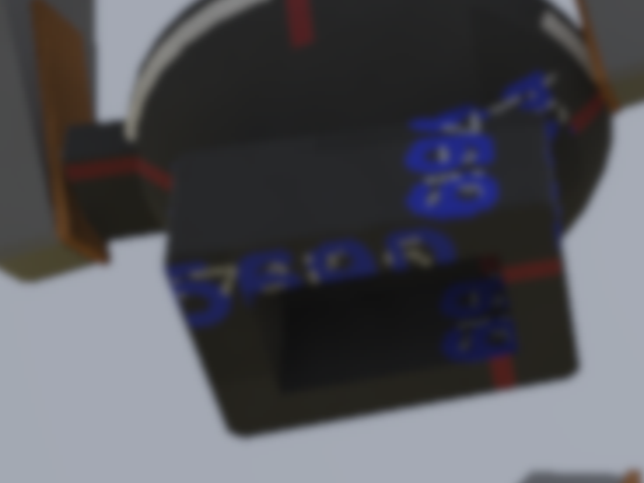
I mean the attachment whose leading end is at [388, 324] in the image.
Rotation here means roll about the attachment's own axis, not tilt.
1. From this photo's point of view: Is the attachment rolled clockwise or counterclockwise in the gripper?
clockwise

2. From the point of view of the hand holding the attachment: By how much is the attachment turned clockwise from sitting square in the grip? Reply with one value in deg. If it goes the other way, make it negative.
-11

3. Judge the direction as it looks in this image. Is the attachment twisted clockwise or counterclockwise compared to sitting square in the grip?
clockwise

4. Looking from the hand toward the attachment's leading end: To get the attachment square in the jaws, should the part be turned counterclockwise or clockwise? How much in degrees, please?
11° clockwise
